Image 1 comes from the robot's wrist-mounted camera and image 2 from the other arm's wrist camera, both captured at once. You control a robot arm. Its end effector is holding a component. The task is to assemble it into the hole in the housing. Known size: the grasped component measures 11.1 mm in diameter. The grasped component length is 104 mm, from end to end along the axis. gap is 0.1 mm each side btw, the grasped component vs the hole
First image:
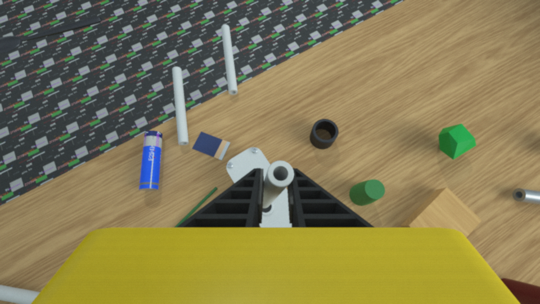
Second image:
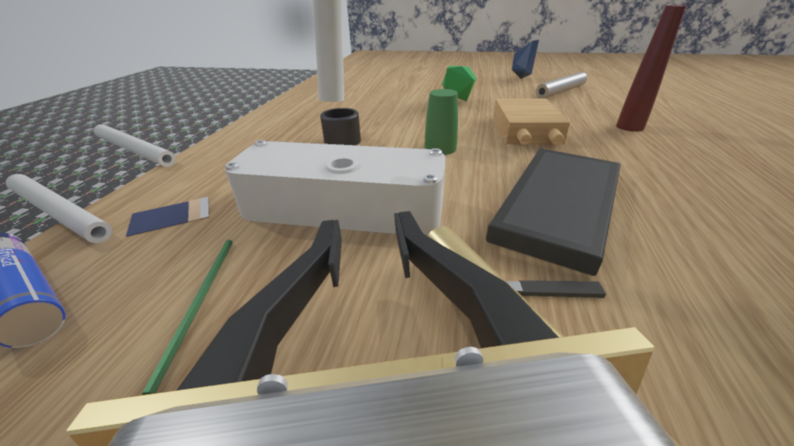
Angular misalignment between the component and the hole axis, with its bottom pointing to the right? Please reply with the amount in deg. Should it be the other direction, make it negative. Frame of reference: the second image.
-5
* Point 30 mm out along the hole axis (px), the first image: (264, 203)
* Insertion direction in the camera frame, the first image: [0.00, 0.31, 0.95]
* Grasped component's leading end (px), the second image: (331, 99)
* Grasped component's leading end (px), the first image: (264, 201)
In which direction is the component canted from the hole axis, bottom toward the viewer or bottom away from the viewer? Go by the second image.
Toward
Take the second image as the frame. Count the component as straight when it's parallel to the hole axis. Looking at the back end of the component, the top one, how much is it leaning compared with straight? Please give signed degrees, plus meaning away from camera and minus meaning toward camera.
+4°
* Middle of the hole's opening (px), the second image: (341, 163)
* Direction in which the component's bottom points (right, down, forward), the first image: [-0.11, 0.31, 0.94]
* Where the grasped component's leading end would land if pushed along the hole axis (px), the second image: (339, 162)
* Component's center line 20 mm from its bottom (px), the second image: (329, 49)
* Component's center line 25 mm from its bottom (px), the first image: (266, 197)
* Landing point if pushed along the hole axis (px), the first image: (265, 204)
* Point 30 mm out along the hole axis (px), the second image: (334, 101)
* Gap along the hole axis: 31 mm
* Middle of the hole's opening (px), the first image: (265, 206)
